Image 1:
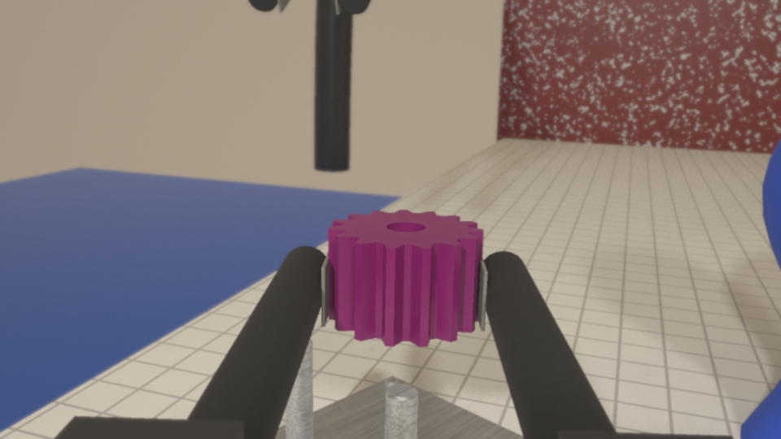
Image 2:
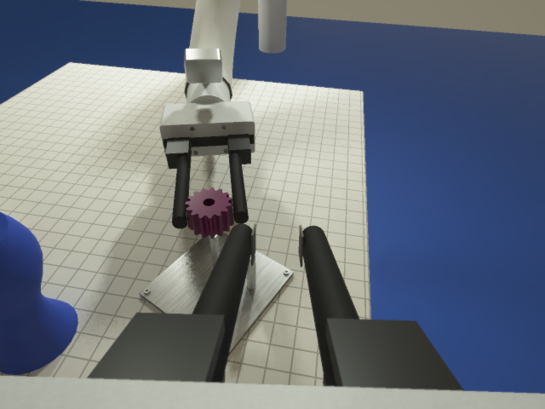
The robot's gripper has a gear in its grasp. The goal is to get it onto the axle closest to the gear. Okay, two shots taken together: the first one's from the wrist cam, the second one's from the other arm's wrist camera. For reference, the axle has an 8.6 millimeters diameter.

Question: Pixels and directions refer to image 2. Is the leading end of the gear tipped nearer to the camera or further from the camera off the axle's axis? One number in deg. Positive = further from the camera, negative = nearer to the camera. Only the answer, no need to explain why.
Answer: 0

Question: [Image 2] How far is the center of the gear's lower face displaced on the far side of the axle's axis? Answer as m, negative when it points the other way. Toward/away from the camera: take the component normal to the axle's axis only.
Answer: -0.0029

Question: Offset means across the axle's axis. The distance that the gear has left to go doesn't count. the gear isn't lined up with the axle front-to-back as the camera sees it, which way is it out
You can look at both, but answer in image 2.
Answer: forward, toward the camera

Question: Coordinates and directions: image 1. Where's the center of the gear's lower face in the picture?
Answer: [403, 315]

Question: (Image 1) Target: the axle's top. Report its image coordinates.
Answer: [402, 390]

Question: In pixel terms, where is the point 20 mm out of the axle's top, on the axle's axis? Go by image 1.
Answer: [403, 318]

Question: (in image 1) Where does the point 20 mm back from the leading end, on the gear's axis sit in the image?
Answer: [405, 241]

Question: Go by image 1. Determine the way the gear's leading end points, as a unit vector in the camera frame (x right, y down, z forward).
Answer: [-0.02, 0.97, 0.22]

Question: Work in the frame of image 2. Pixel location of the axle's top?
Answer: [213, 235]

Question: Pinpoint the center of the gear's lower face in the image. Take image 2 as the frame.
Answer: [211, 222]

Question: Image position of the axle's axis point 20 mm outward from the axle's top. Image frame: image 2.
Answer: [211, 219]

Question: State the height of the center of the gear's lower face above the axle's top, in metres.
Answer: 0.0195 m

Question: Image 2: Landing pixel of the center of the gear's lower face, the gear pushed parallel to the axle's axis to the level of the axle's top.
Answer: [213, 237]

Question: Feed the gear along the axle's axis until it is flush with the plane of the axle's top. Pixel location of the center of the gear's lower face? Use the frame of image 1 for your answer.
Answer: [402, 385]

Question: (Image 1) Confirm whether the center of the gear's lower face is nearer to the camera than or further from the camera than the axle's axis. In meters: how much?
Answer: further, 0.0029 m
